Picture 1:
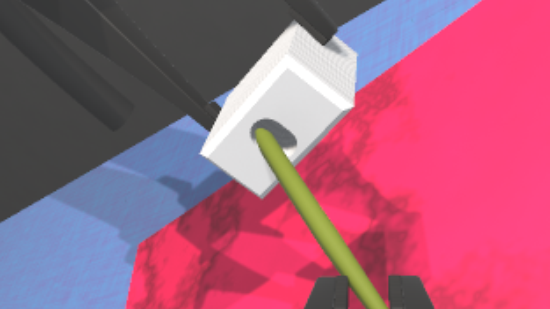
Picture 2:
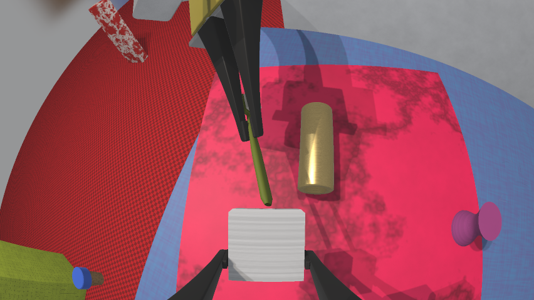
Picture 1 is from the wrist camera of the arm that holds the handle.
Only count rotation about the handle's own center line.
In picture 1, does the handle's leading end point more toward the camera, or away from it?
Away
